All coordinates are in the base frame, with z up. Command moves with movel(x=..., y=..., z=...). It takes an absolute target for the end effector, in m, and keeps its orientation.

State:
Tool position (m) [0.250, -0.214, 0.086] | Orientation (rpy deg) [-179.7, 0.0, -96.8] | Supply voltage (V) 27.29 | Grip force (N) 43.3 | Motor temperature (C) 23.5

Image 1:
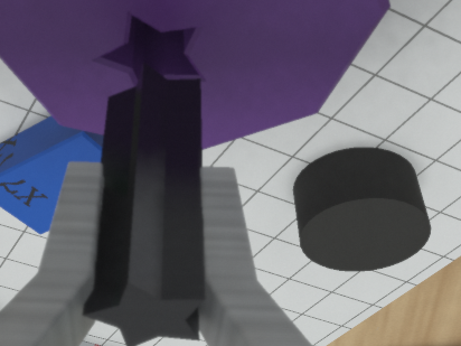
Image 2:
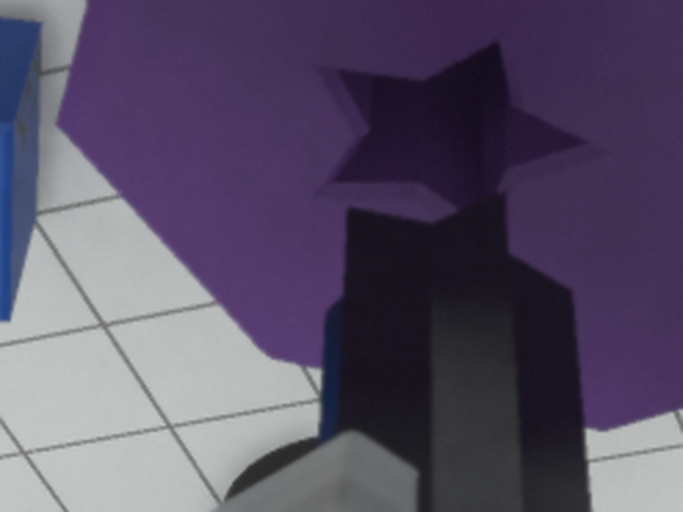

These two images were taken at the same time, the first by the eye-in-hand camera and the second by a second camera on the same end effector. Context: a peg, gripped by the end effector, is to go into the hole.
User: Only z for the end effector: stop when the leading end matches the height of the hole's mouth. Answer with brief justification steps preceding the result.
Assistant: Now at [0.250, -0.214, 0.086]
Move by [0.000, 0.000, -0.009]
x: 0.250 + 0.000 = 0.250
y: -0.214 + 0.000 = -0.214
z: 0.086 - 0.009 = 0.077
Final answer: movel(x=0.250, y=-0.214, z=0.077)
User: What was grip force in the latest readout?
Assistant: 43.3 N
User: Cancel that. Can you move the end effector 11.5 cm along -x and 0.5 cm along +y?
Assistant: movel(x=0.135, y=-0.209, z=0.086)
